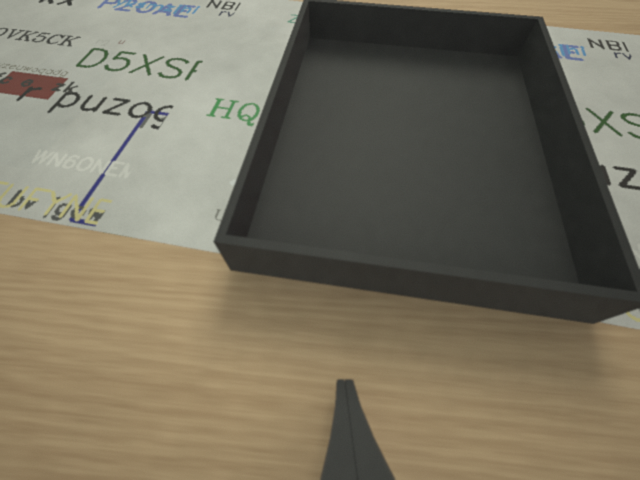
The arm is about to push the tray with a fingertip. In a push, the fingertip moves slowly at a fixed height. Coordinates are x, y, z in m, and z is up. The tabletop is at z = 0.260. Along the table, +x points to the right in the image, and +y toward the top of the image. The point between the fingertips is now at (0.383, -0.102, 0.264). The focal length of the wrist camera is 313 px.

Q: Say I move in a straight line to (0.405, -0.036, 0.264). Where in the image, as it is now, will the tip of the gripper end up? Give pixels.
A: (382, 239)

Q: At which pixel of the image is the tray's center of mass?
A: (410, 130)

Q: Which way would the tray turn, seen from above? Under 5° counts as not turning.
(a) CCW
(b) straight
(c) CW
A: b

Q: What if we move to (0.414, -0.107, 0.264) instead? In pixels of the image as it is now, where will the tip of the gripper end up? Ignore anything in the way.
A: (424, 399)

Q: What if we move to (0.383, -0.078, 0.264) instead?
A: (342, 323)

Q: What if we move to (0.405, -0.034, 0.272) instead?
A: (385, 228)
